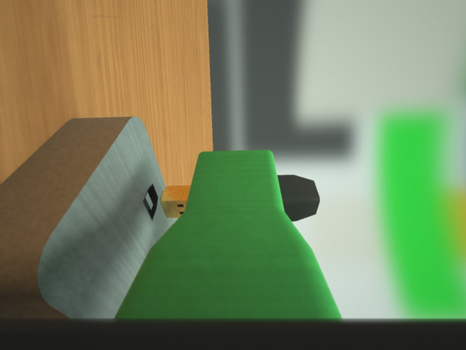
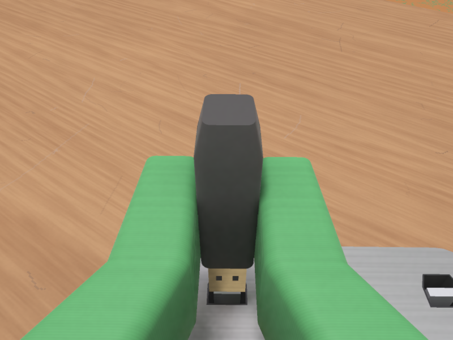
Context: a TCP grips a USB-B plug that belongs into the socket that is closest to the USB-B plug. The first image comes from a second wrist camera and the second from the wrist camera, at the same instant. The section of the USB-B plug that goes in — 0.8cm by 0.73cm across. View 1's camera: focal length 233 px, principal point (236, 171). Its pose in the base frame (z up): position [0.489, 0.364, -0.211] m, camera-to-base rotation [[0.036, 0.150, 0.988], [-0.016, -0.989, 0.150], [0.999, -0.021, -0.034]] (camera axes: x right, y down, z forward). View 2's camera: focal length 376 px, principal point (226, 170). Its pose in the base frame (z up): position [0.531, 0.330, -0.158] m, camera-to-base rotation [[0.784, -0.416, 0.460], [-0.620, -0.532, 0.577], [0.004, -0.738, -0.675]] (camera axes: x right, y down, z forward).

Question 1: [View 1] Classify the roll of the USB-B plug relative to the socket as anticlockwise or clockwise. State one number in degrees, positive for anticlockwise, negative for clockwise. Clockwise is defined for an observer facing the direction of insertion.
0.0
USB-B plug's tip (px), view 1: (165, 200)
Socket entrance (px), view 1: (151, 200)
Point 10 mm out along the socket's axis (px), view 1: (183, 200)
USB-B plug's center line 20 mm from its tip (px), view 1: (229, 199)
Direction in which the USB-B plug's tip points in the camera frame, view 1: [-1.00, 0.02, 0.03]
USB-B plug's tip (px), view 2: (227, 277)
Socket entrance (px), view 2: (227, 287)
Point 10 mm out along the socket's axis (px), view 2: (227, 263)
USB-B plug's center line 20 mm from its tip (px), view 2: (227, 221)
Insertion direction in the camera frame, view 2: [0.00, 0.74, 0.68]
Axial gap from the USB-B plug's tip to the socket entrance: 4.4 mm
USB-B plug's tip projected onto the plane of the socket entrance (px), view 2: (227, 287)
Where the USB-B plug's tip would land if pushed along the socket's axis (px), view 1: (151, 200)
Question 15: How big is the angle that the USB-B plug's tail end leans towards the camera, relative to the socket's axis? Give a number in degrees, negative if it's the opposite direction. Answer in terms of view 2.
-0.3
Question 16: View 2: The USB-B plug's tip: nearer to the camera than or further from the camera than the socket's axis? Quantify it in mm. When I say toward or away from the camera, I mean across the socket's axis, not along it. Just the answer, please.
0.0 mm
